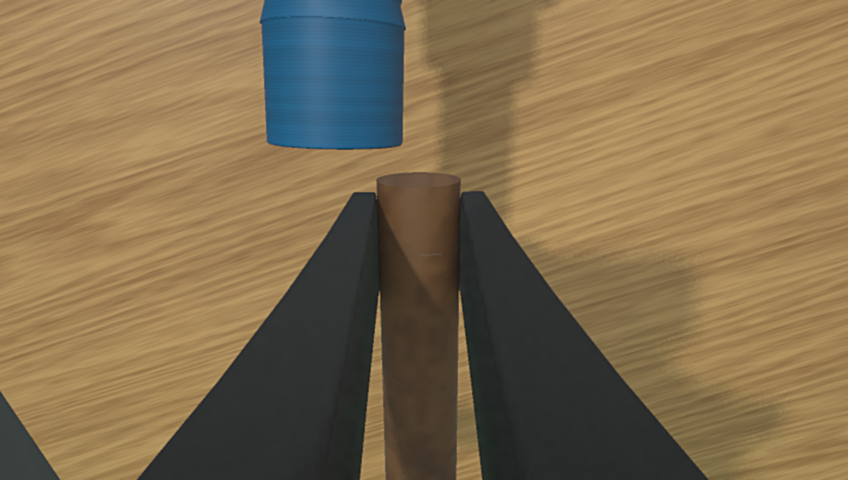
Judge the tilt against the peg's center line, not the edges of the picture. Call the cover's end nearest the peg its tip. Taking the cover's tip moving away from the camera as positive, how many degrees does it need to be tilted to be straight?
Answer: 2°
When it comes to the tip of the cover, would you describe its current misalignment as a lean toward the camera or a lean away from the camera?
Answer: Toward
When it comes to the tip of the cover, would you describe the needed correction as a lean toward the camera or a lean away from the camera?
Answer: Away
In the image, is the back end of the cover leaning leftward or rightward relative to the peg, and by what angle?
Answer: Rightward, 2°
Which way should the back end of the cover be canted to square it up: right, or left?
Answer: It should be canted left.
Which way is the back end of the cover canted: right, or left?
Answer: It's canted right.
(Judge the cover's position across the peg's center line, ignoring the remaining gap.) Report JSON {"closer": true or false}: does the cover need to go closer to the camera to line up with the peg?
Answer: {"closer": true}
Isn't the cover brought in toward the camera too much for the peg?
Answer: No
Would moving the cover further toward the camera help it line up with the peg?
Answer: Yes
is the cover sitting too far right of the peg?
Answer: no
